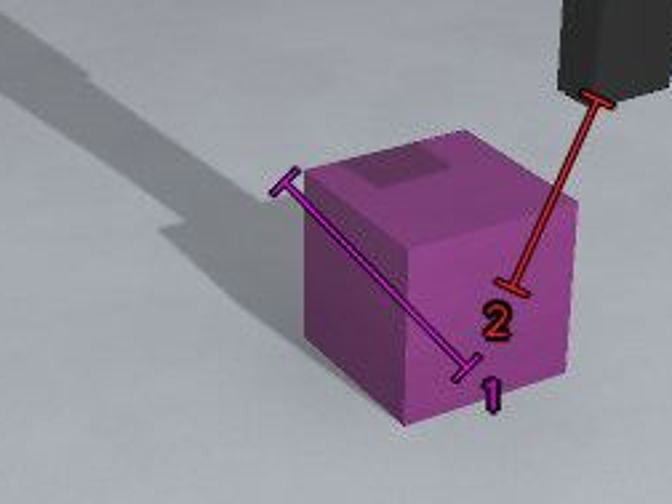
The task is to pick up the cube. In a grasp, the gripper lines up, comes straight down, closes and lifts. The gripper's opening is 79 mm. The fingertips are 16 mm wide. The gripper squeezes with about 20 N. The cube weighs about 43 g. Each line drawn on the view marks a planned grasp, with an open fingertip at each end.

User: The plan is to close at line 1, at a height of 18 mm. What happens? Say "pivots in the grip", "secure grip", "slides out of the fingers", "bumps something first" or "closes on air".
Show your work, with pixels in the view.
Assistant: Open fingertips: (284, 182) and (466, 368)
Way in: clear.
The fingers overlap it by 18 mm from their tips.
Width at the pads: 36 mm
Once gripped, the pads press on it head-on.
Weight: about 43 g
Center of mass: (435, 272), 12 mm horizontally from the middle of where it's gripped
The pads can hold that.
Answer: secure grip
